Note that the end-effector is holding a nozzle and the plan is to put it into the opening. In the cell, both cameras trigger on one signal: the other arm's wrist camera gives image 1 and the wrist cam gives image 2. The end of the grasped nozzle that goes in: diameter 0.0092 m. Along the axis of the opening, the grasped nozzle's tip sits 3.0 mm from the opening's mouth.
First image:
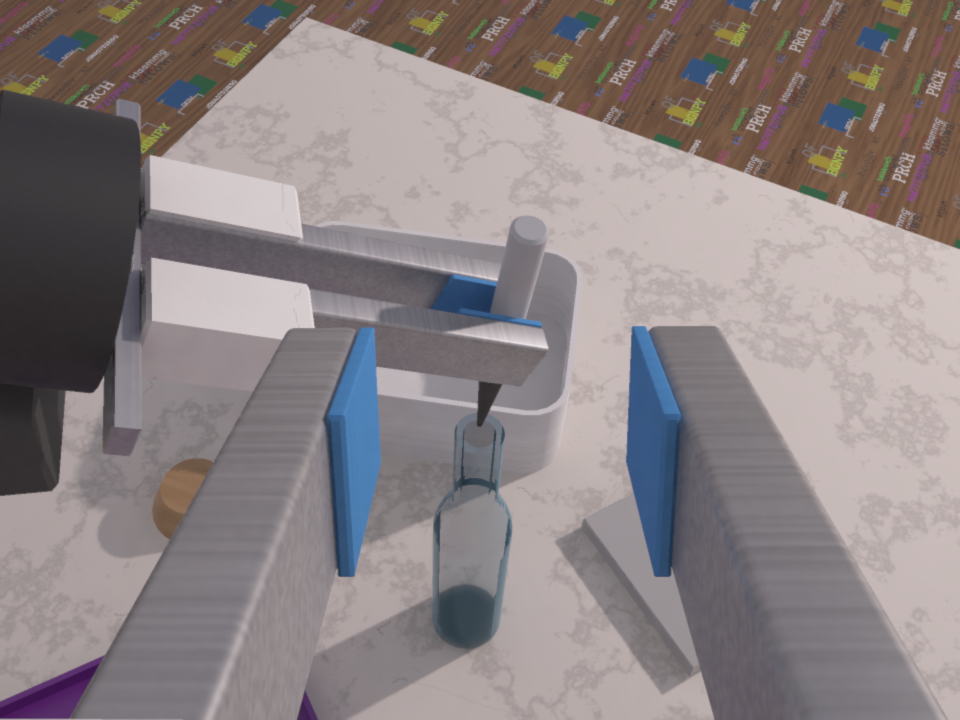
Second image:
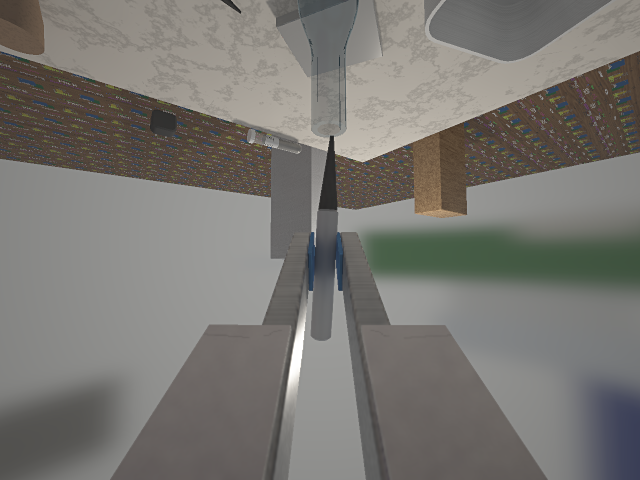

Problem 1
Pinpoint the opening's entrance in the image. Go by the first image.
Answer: [479, 433]
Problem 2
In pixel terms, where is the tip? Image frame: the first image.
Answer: [479, 424]
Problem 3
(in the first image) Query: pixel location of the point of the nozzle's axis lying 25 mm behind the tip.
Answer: [490, 381]
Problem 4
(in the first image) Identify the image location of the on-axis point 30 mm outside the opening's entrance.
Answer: [483, 378]
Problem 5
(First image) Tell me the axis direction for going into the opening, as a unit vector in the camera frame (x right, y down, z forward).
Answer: [-0.04, 0.60, 0.80]
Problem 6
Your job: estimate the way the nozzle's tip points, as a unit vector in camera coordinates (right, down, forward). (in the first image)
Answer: [-0.13, 0.56, 0.81]
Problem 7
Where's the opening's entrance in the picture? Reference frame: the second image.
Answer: [328, 129]
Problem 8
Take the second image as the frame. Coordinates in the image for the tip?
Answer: [332, 136]
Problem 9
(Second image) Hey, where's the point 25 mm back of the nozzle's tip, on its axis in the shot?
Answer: [329, 190]
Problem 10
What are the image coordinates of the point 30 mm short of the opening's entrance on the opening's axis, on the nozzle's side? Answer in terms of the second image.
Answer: [329, 193]
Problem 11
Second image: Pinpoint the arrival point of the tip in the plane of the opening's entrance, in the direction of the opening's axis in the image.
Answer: [331, 129]
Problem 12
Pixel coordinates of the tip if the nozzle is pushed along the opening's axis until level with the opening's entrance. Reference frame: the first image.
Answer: [479, 429]
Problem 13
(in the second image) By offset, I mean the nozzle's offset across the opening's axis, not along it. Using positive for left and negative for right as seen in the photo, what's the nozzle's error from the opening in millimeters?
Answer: -1 mm
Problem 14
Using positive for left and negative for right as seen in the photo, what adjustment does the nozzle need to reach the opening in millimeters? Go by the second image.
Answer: +1 mm
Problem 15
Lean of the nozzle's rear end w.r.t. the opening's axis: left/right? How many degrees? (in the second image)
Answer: 4° left
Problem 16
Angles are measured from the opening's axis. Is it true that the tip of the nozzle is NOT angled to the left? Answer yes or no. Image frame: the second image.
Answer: yes
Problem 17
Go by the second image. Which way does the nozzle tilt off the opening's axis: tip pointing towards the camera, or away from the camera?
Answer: Towards
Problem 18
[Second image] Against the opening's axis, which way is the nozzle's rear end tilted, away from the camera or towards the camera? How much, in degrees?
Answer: 5° away
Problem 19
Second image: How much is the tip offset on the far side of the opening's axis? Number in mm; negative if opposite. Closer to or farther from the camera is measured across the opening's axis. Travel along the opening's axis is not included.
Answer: 0
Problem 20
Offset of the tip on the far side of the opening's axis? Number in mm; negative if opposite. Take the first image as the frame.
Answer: 1
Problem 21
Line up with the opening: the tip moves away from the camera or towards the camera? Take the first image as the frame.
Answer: Towards
